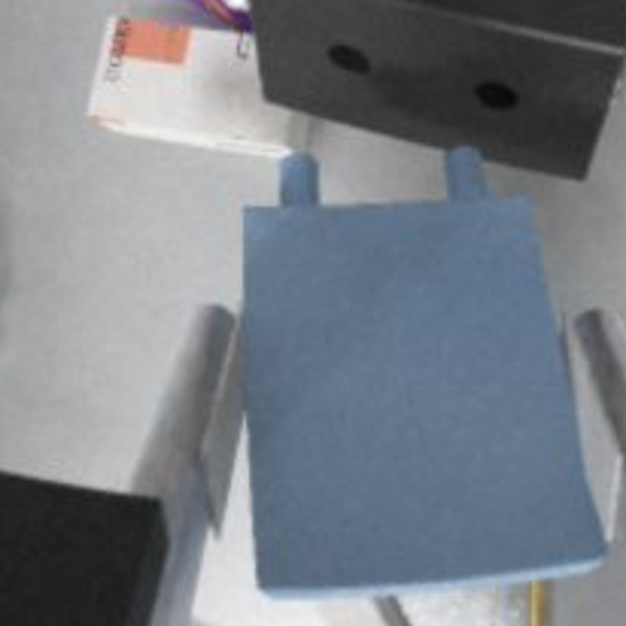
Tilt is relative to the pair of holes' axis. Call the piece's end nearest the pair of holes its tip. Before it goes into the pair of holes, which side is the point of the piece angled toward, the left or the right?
It's angled toward the left.
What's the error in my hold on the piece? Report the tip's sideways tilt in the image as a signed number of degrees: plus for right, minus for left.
-20°
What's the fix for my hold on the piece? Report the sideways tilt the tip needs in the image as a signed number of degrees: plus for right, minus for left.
20°
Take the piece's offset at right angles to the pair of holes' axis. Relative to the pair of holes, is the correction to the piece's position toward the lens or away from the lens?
Toward the lens
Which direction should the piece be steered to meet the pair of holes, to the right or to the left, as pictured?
It should be steered to the right.
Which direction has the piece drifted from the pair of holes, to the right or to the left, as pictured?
It has drifted to the left.
